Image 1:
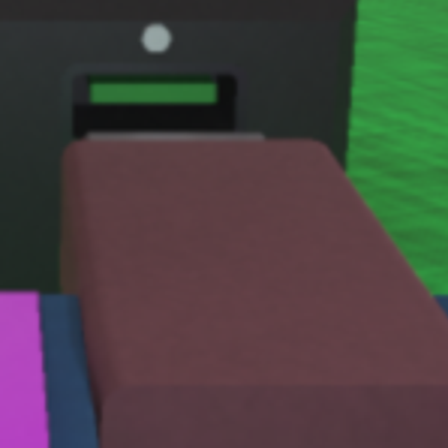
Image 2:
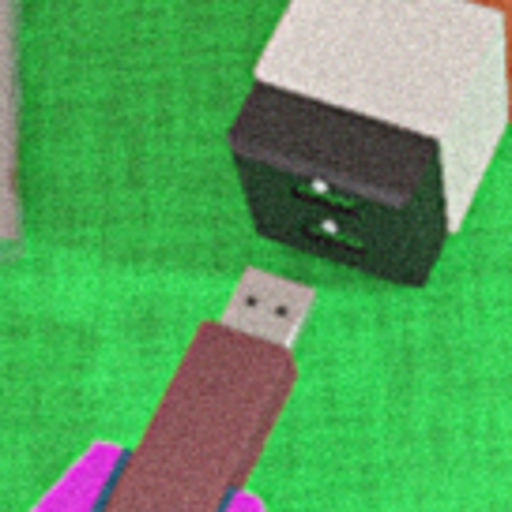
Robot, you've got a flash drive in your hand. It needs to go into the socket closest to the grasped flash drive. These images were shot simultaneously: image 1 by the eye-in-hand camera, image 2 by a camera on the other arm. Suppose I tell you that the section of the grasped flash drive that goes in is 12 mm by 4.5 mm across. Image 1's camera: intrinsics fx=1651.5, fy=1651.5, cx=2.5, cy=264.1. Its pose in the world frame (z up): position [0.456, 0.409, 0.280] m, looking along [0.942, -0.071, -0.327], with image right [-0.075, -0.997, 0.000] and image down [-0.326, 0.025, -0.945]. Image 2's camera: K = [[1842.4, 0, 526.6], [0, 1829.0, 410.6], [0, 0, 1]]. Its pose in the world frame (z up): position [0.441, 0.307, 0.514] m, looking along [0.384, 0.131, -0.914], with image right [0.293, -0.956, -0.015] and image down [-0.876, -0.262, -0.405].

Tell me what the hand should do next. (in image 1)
It's lined up and straight, so guide it straight in.
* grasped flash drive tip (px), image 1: [173, 164]
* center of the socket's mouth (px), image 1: [153, 107]
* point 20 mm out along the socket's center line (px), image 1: [180, 179]
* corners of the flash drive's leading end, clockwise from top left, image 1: [85, 132], [263, 132], [260, 196], [84, 196]
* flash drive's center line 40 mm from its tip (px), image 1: [260, 405]
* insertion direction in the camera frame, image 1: [0.00, -0.33, 0.95]
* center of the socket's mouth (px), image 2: [324, 202]
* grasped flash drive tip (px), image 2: [283, 283]
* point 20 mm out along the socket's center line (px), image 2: [274, 301]
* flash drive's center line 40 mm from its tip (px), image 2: [176, 496]
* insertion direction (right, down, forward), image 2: [0.36, -0.85, 0.37]
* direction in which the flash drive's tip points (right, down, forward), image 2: [0.36, -0.85, 0.37]
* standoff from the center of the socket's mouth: 16.5 mm
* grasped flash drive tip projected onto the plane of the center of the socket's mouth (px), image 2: [324, 201]
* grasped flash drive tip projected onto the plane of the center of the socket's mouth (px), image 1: [152, 107]
